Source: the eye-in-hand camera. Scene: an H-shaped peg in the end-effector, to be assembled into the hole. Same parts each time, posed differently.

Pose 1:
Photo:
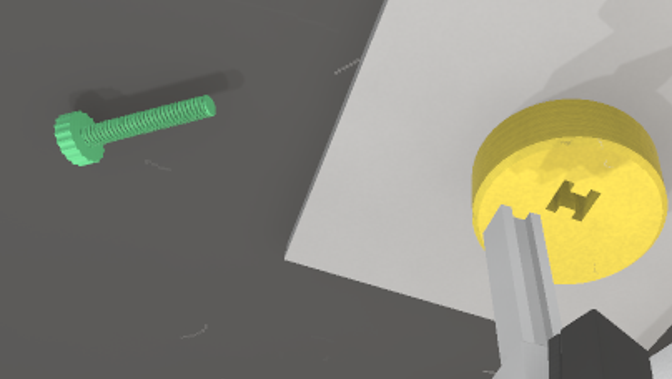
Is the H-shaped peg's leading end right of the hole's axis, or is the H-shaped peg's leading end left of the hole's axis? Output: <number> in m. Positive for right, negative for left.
-0.012
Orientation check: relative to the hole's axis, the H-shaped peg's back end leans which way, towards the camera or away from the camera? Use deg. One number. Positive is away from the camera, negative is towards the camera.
3
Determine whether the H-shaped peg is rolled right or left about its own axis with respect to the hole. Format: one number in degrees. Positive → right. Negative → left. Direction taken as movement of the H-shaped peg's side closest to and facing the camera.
0
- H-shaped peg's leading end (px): (511, 224)

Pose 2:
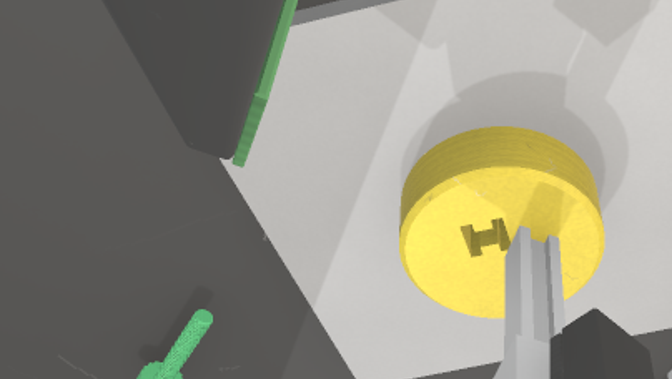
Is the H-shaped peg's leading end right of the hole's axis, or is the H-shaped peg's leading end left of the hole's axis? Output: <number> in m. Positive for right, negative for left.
0.008
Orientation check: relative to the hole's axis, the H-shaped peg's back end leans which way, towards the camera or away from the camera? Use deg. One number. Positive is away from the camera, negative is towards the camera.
-7
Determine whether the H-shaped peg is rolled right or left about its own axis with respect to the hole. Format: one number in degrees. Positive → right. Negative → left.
35
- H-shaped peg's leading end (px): (531, 247)

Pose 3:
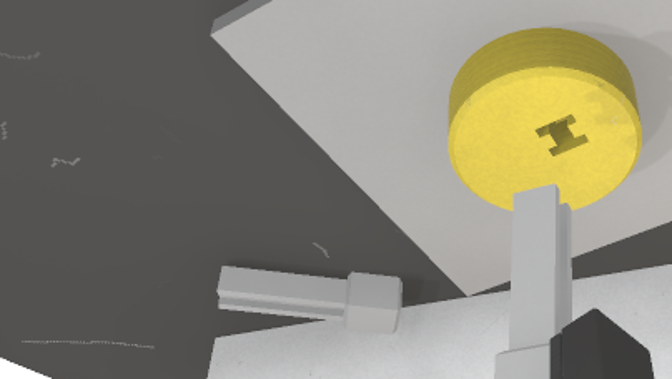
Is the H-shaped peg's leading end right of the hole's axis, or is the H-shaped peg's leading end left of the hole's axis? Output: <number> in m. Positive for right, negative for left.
-0.004
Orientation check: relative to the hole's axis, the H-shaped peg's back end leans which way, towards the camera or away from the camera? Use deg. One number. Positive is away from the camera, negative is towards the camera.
7
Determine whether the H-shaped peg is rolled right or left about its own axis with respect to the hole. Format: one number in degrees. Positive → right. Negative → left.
5
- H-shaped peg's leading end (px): (542, 201)

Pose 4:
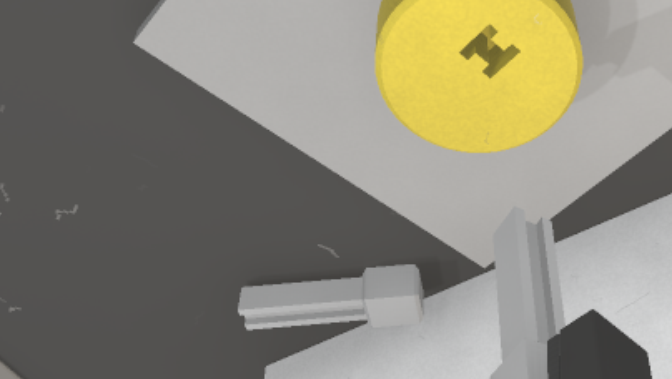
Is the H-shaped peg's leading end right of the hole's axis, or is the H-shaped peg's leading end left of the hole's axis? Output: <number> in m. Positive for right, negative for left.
0.003
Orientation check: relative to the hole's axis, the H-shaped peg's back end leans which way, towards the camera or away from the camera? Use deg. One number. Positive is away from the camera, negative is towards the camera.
0
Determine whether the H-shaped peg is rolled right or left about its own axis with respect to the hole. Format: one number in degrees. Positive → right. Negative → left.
-15
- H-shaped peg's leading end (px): (522, 227)
